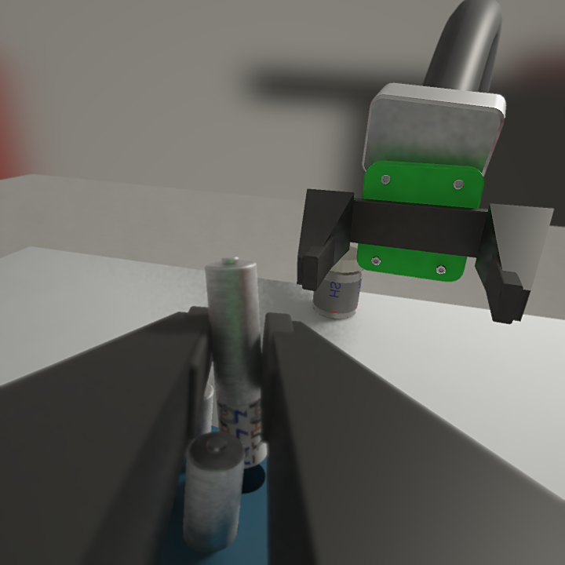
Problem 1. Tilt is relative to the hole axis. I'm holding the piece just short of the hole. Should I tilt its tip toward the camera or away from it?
Away from the camera.
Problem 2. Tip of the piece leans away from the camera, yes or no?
No
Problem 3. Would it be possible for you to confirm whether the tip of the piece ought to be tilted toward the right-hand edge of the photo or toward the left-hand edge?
It ought to be tilted toward the left-hand edge.
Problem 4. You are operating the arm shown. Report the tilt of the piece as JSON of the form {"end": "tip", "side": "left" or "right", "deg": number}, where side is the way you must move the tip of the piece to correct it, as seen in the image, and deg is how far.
{"end": "tip", "side": "left", "deg": 8.7}
